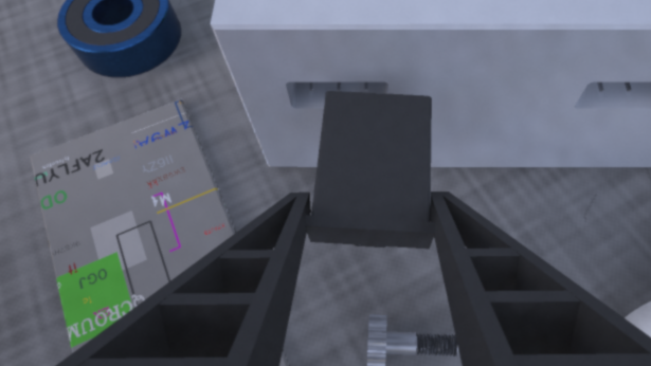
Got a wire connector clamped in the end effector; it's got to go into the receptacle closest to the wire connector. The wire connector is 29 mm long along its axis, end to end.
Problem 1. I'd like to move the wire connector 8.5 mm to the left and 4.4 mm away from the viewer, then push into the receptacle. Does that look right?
Not yet. Swing the wire connector's tail end 3° to the right and 2° toward the viewer, pivoting on its leading end. Then make that move, and guide it straight in.

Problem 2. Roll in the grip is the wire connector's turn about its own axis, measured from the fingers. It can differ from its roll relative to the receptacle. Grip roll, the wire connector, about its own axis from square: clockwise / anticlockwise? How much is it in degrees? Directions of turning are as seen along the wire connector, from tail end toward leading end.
0°

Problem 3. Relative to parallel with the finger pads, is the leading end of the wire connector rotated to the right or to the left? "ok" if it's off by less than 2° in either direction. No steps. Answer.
Right
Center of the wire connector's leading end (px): x=378, y=104
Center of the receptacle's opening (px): x=338, y=95
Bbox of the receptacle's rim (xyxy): [284, 81, 388, 108]
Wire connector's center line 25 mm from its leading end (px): x=370, y=218
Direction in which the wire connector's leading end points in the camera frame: [0.06, -0.92, 0.40]
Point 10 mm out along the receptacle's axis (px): x=336, y=134
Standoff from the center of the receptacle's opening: 5.5 mm
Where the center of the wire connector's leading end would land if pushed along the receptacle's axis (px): x=378, y=83
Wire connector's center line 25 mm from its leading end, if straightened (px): x=378, y=217
